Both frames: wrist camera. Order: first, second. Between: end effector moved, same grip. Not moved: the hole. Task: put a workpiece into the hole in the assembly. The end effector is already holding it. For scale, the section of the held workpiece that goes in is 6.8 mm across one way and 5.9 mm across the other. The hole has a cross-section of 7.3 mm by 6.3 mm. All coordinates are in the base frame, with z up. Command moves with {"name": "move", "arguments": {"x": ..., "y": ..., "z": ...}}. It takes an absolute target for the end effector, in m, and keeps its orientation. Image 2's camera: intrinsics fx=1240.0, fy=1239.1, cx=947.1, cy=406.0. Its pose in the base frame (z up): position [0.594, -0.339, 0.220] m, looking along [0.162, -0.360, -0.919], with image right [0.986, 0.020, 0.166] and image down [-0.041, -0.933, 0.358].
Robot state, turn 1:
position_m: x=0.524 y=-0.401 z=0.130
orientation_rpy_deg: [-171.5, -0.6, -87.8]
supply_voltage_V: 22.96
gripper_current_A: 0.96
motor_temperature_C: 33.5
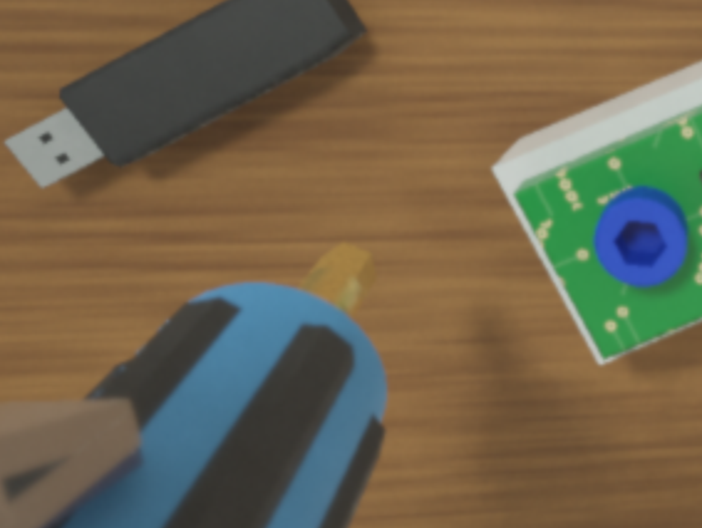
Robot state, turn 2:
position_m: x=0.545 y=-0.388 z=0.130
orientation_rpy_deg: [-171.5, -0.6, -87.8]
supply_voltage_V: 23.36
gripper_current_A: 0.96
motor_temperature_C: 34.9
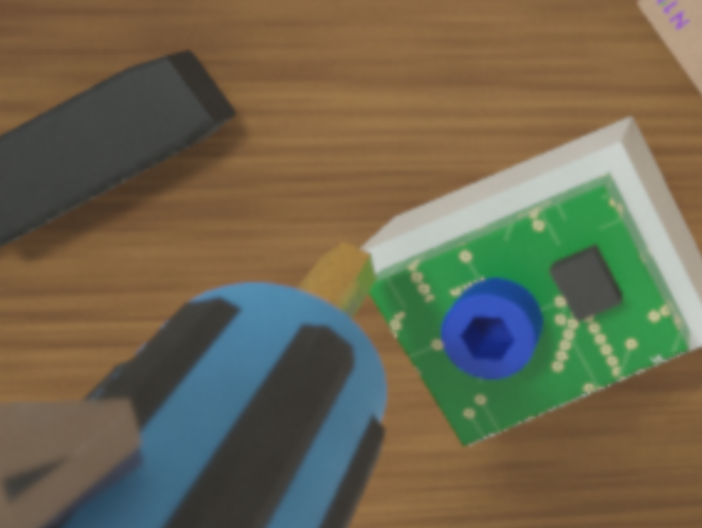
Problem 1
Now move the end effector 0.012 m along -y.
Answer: {"name": "move", "arguments": {"x": 0.545, "y": -0.400, "z": 0.130}}
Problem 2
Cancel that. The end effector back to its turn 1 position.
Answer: {"name": "move", "arguments": {"x": 0.524, "y": -0.401, "z": 0.130}}
